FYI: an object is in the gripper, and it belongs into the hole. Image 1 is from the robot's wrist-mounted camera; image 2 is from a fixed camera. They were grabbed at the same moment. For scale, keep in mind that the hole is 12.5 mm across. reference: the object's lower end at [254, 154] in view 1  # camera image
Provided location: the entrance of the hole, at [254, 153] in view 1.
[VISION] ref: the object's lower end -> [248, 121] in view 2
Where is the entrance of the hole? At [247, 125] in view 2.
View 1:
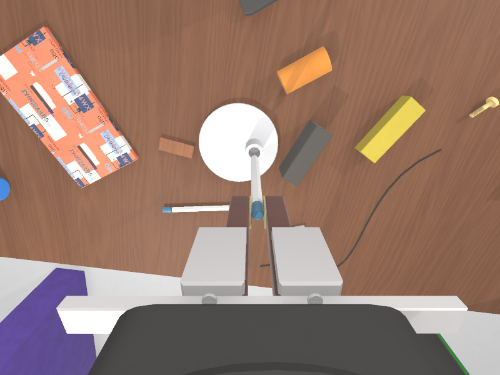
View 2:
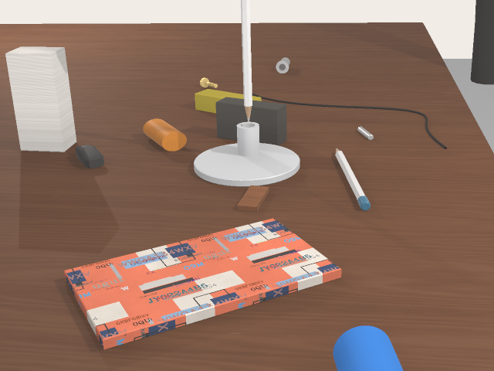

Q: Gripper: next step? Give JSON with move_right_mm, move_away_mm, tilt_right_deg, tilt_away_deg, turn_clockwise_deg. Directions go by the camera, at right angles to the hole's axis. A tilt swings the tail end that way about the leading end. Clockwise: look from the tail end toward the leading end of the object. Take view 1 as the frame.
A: {"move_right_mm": 0.0, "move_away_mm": -0.7, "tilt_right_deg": 0, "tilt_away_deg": 0, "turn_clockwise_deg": 0}
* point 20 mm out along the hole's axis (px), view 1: [254, 158]
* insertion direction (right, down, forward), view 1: [0.00, -0.40, 0.91]
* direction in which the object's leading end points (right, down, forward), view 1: [-0.01, -0.40, 0.91]
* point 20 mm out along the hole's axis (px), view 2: [247, 103]
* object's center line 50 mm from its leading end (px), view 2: [247, 65]
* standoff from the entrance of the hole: 3.0 mm
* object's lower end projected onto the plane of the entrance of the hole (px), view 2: [248, 125]
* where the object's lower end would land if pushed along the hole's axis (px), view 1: [254, 153]
